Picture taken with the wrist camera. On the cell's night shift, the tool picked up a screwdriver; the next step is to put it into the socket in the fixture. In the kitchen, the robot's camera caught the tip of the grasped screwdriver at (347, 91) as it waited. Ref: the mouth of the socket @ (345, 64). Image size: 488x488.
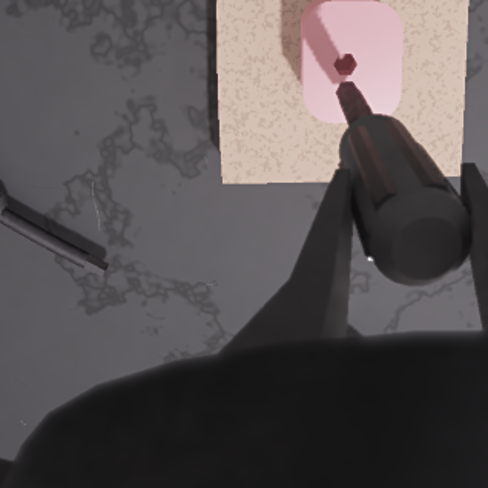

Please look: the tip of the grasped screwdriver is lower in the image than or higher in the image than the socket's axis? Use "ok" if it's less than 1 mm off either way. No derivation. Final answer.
Lower
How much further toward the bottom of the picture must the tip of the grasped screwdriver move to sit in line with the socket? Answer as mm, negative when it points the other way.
-7.4
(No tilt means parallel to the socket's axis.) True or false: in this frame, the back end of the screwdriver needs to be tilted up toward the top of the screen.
True
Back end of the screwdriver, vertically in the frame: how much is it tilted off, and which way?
2°, down
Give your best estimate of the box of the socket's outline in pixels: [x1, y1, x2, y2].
[334, 53, 356, 74]
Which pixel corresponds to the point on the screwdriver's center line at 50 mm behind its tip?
(370, 139)
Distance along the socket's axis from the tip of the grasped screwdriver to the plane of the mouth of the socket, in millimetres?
Can't tell exactly from nearly end-on: roughly 0 to 18 mm. A side view would help.
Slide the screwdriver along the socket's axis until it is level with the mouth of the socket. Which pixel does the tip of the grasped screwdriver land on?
(344, 86)
